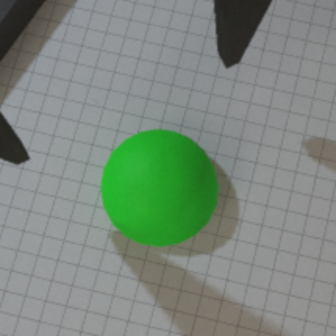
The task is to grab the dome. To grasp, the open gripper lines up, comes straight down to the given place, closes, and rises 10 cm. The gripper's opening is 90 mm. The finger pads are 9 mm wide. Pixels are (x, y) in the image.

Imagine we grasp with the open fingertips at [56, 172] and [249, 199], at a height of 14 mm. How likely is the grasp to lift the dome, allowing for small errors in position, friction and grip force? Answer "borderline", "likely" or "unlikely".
borderline
